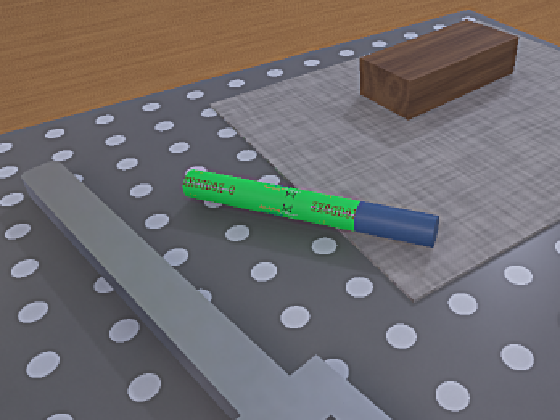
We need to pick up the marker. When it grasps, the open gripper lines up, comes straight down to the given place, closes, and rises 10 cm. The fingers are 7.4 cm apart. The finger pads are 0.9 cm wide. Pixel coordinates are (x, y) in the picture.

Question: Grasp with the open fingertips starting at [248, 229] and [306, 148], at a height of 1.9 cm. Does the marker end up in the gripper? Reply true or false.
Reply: false
